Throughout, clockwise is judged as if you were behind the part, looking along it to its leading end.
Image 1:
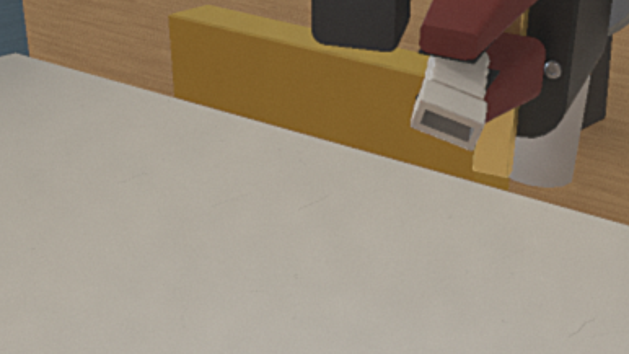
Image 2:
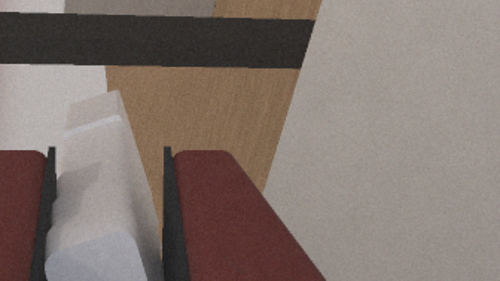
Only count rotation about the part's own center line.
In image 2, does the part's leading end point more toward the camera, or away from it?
Away
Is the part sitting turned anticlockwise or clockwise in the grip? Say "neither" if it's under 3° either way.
Anticlockwise
